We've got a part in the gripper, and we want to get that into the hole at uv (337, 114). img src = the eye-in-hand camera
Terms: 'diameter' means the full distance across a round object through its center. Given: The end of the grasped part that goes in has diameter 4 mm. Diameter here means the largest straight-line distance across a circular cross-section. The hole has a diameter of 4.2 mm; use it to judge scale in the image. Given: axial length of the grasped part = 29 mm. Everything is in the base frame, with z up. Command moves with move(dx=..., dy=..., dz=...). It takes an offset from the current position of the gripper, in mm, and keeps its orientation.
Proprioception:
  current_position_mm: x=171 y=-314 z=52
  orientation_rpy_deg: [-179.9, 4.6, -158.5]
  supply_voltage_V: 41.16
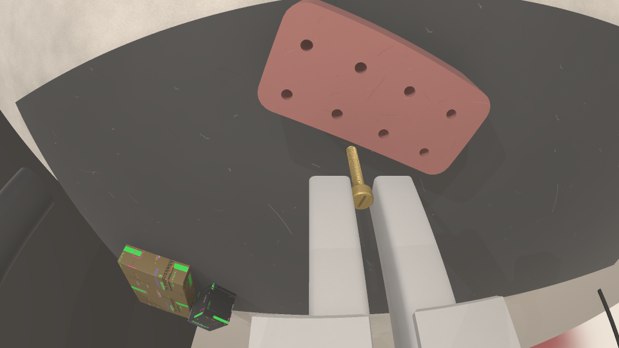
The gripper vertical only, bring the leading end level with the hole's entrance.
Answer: move(dx=0, dy=0, dz=-4)
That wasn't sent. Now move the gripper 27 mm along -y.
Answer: move(dx=0, dy=-27, dz=0)
